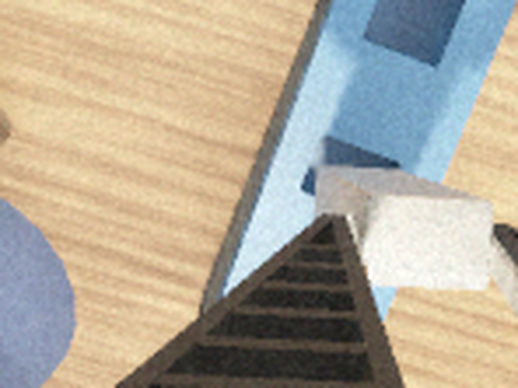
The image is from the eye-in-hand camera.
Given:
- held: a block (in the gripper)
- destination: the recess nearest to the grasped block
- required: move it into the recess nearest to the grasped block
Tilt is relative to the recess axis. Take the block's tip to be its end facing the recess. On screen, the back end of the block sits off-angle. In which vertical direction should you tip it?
Down

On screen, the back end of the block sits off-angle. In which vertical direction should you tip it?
Down

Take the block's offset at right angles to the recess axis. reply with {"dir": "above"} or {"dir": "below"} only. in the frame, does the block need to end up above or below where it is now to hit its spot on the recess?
{"dir": "above"}

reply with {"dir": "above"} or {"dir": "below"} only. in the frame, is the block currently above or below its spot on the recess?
{"dir": "below"}

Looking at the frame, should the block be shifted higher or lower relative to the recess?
Higher

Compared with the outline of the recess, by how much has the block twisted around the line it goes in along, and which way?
Anticlockwise, 17°.

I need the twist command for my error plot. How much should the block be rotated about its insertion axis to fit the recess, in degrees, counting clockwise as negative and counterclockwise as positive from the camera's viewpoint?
-17°

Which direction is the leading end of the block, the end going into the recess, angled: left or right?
left

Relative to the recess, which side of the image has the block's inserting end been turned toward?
Left

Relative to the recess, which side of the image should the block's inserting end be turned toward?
Right
